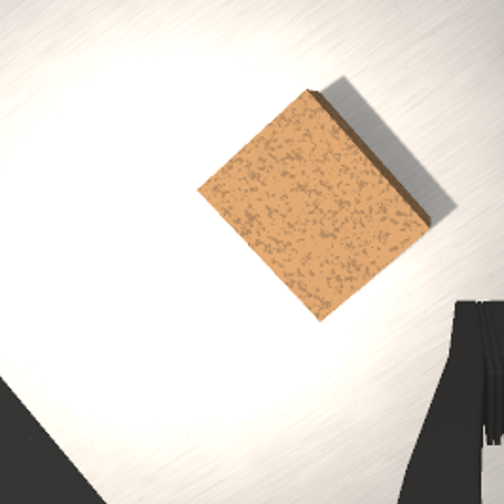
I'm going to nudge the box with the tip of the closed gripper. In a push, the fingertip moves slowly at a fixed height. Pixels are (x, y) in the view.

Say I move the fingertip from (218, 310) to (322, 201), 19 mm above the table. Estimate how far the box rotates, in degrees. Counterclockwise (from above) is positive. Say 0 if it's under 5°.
0
